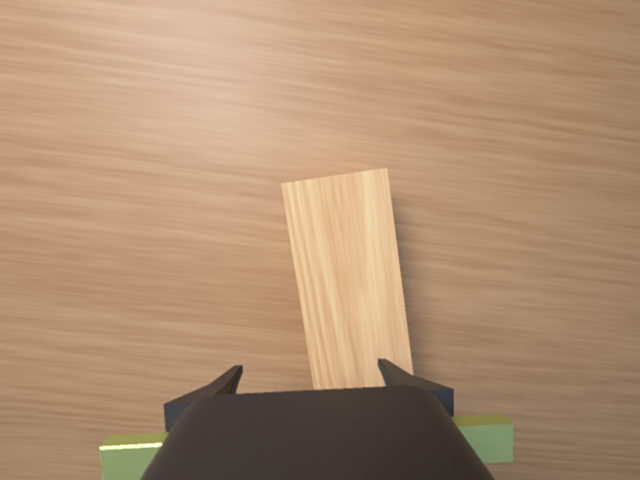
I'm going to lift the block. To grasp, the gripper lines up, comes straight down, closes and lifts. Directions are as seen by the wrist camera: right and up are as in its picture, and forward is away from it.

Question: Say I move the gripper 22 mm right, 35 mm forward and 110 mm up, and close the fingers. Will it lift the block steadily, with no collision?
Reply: No

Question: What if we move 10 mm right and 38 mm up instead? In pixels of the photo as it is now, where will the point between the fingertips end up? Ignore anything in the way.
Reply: (329, 292)
